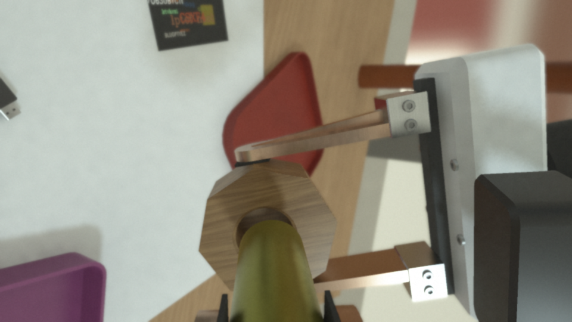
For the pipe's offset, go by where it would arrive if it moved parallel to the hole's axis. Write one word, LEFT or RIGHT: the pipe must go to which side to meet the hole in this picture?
LEFT
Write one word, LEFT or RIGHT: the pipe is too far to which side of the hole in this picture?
RIGHT
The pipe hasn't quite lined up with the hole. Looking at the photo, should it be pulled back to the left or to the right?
It should be pulled back to the left.
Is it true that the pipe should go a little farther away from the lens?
Yes
